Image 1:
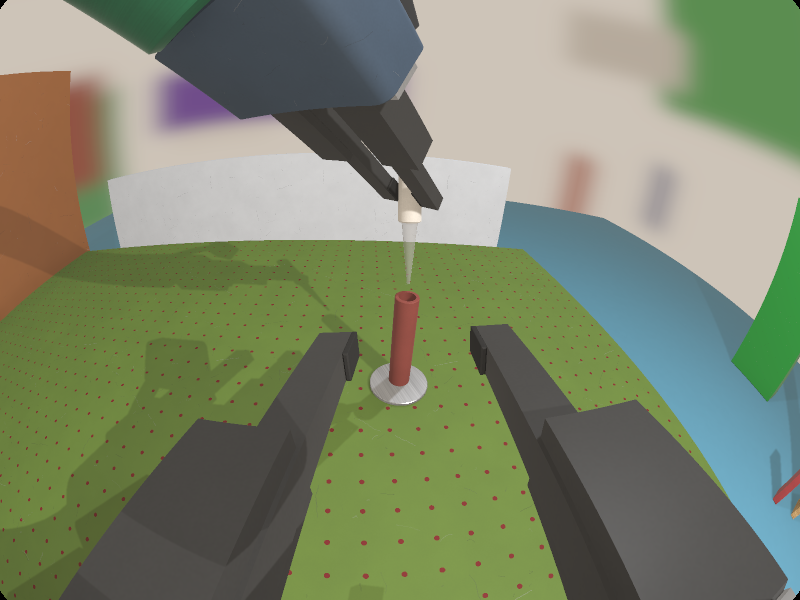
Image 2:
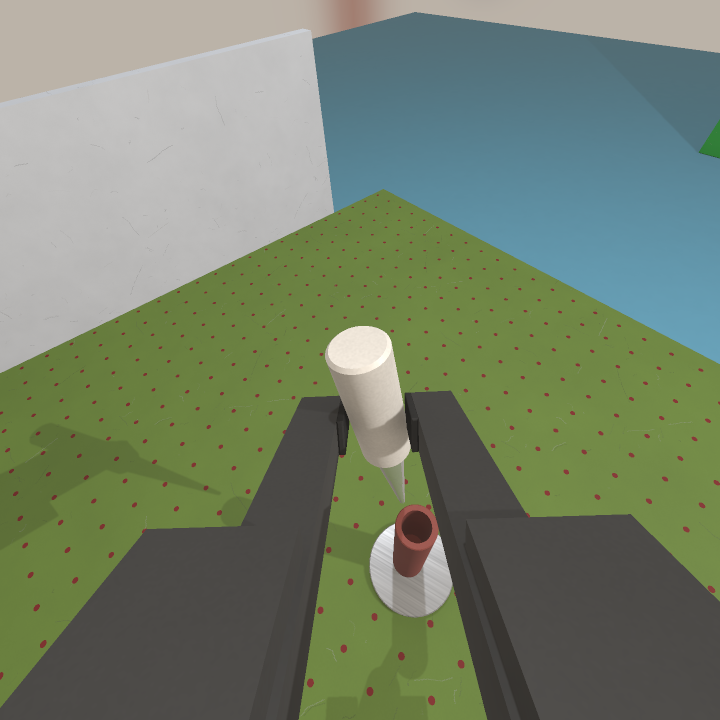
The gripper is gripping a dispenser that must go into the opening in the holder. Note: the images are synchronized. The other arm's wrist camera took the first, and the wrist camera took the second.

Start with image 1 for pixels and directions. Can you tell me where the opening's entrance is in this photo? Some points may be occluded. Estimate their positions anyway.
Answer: (407, 296)

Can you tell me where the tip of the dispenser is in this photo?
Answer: (408, 283)

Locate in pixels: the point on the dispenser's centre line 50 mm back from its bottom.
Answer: (409, 216)

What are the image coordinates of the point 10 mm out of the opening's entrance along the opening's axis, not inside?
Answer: (408, 284)

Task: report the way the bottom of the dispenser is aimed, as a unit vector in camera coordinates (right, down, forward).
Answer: [-0.01, 0.93, 0.37]

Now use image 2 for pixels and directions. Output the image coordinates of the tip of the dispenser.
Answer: (402, 500)

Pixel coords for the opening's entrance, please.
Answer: (416, 526)

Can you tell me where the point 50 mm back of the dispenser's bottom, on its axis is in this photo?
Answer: (384, 440)

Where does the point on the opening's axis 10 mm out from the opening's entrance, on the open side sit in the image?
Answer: (418, 520)

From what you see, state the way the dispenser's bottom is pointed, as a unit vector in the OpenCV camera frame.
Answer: [0.20, 0.68, 0.71]

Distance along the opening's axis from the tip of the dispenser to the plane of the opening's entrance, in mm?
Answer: 5.1 mm

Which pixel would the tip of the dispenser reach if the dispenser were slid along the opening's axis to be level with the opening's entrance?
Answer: (401, 504)

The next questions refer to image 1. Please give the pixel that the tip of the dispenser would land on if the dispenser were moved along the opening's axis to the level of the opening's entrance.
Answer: (407, 289)

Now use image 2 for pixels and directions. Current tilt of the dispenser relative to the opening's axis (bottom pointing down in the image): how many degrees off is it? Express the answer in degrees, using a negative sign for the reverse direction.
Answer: 6

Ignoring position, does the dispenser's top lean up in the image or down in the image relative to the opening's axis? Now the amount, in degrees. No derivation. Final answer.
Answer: up, 6°

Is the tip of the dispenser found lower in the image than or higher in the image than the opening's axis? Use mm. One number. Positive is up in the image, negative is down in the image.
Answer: 9.1

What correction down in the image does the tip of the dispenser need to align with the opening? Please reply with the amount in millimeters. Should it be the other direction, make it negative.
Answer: 9.1

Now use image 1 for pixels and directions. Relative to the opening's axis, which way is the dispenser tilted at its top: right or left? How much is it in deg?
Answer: left, 4°

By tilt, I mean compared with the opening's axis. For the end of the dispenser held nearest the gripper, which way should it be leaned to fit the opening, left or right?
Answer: right

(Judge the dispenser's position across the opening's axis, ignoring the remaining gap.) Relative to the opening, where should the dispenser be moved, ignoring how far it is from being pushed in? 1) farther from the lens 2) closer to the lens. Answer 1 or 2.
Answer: 2

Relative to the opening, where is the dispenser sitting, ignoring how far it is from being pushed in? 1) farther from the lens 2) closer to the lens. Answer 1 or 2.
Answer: 1
